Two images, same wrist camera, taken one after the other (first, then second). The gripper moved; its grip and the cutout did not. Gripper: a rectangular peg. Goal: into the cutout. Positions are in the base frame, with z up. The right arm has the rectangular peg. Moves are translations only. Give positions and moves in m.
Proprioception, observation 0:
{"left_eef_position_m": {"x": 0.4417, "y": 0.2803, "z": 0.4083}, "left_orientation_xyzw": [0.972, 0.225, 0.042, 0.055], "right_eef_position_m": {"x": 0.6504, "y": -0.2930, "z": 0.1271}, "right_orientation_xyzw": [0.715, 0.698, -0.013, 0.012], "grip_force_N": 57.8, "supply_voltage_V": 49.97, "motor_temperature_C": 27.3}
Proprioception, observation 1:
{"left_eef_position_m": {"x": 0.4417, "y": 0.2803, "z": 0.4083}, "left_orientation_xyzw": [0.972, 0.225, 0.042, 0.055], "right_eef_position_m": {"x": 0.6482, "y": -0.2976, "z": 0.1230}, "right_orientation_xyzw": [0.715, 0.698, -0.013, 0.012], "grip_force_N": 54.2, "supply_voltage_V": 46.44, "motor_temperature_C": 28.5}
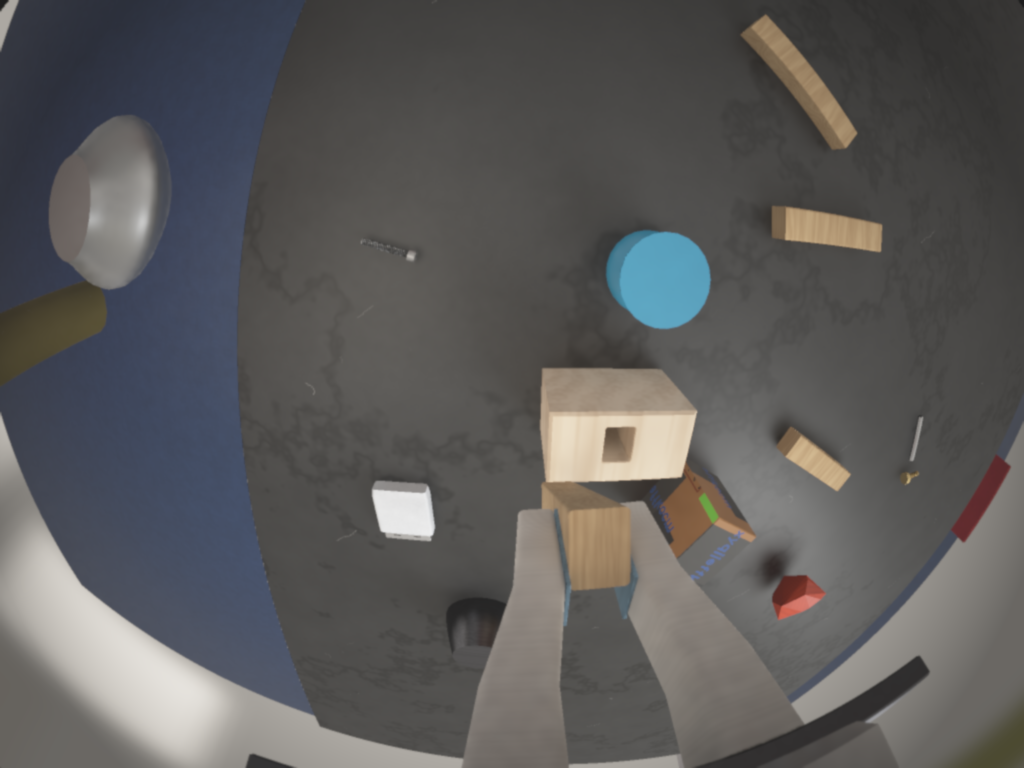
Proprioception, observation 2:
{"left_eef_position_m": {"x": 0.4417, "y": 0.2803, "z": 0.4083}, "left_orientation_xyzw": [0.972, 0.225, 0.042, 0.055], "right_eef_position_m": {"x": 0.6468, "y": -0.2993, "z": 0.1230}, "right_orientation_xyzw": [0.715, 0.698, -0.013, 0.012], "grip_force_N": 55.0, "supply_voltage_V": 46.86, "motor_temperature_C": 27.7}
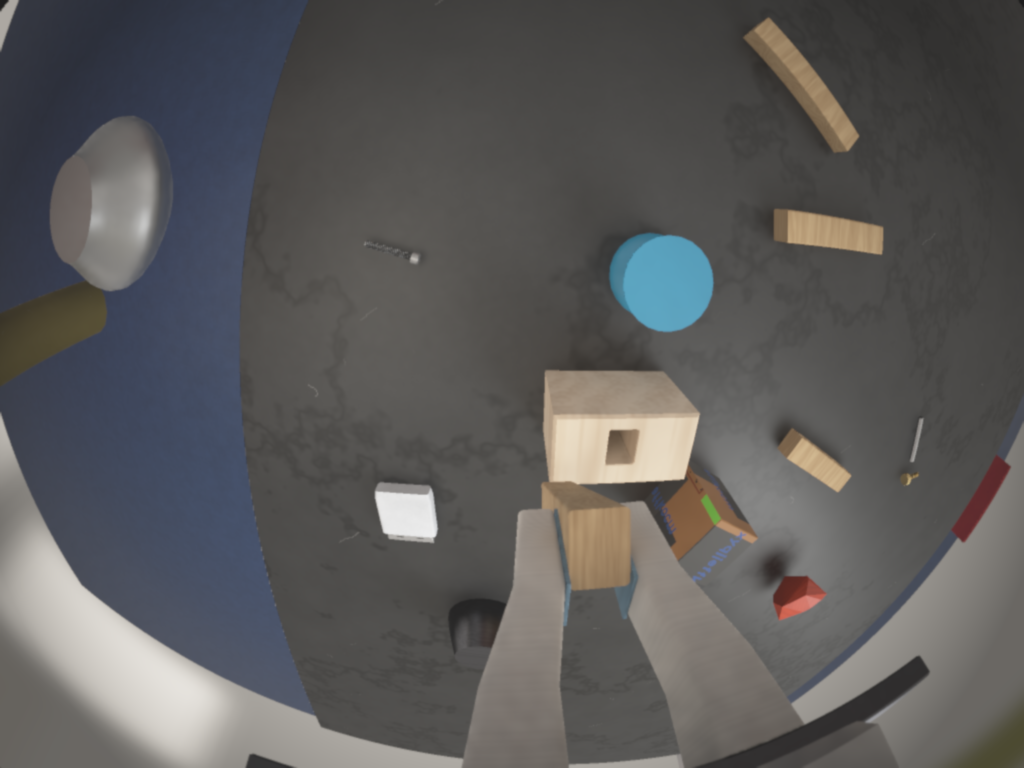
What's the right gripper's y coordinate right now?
-0.2993 m

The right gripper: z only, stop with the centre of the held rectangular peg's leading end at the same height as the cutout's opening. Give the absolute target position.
{"x": 0.6468, "y": -0.2993, "z": 0.1073}
